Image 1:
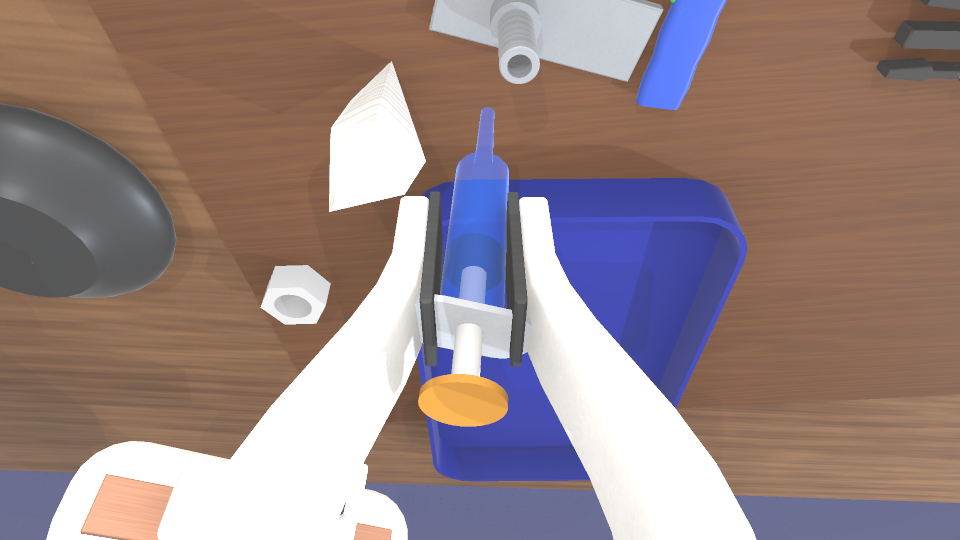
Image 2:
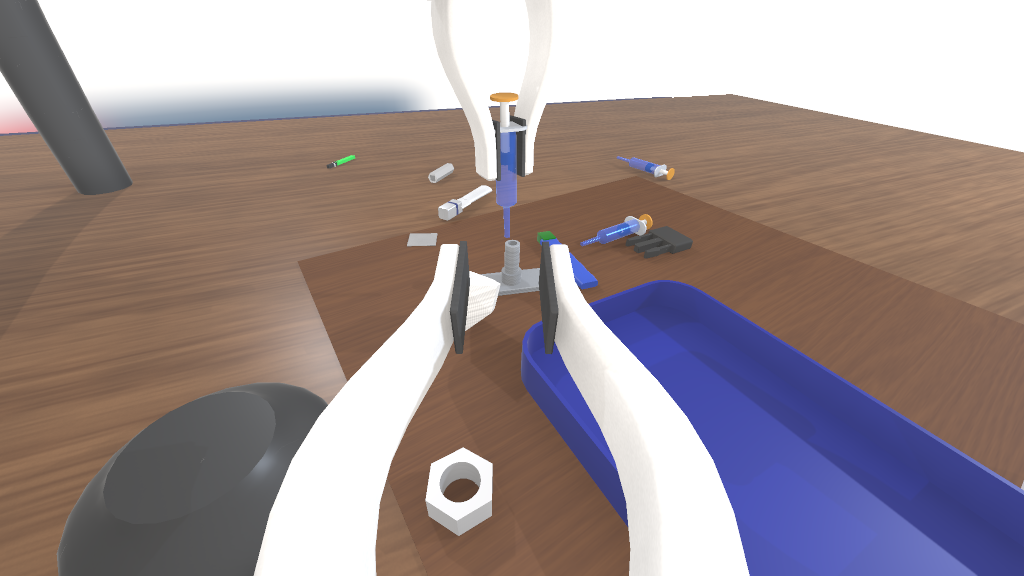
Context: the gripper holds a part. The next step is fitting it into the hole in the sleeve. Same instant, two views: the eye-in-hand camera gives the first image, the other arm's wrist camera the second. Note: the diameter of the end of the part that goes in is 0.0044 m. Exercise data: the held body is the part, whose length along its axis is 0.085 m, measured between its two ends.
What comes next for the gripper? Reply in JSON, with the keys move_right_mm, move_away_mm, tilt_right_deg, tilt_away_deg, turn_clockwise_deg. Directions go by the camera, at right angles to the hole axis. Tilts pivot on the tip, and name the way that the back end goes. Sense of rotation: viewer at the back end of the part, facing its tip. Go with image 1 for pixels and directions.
{"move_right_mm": 9.1, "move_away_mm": -6.6, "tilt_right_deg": 4, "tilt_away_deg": -1, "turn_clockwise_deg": 0}
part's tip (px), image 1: (487, 113)
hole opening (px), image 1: (519, 66)
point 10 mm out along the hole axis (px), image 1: (521, 85)
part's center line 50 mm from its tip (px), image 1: (475, 252)
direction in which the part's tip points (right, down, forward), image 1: [0.06, -0.75, 0.66]
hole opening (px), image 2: (512, 243)
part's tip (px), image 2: (507, 236)
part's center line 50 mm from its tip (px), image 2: (505, 161)
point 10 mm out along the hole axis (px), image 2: (513, 230)
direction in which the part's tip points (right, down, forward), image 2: [0.02, 0.78, 0.63]
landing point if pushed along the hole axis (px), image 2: (506, 250)
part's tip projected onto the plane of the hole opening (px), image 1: (487, 91)
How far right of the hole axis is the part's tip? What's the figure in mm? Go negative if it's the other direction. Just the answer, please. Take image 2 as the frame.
-4
